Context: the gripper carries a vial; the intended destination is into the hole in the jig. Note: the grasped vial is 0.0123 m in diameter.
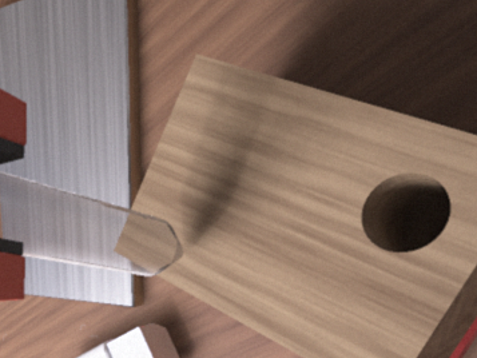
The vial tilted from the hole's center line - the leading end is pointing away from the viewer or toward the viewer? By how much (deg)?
toward, 1°
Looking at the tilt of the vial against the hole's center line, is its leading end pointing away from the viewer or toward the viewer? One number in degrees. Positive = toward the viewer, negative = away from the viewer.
1
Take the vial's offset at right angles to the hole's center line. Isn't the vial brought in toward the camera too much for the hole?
No
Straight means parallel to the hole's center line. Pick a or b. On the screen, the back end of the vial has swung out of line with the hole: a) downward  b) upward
b
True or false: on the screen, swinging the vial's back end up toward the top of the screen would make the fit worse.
True
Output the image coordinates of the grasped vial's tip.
(177, 252)
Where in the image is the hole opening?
(404, 213)
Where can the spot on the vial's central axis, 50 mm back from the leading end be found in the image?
(23, 217)
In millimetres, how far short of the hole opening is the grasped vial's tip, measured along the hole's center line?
Hard to tell from nearly end-on: about 0 to 14 mm. A look from the side would settle it.
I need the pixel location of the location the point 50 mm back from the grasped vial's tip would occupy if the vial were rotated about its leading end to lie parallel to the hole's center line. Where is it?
(25, 234)
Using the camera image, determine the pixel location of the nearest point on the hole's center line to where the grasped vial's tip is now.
(399, 211)
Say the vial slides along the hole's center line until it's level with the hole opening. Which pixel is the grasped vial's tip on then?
(185, 253)
